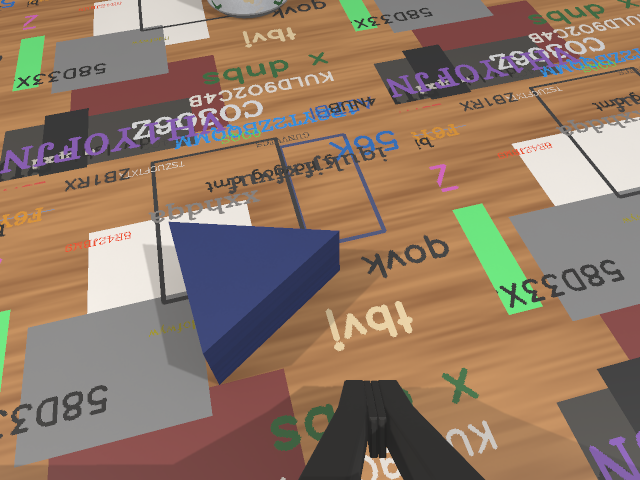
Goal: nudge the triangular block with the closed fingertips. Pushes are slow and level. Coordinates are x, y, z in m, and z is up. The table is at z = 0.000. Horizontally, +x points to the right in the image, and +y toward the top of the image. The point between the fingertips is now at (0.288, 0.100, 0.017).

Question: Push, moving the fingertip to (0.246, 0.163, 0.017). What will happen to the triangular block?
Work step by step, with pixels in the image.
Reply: The push goes from (370, 397) to (247, 231).
In the image, it goes mostly up.
The center of mass is at (243, 284). Projected to the push's height, it's at (242, 278).
The push's line passes right of the center of mass.
Pushing up, right of the center of mass, turns it counterclockwise.
Answer: It slides, and turns counterclockwise by about 35° (seen from above).
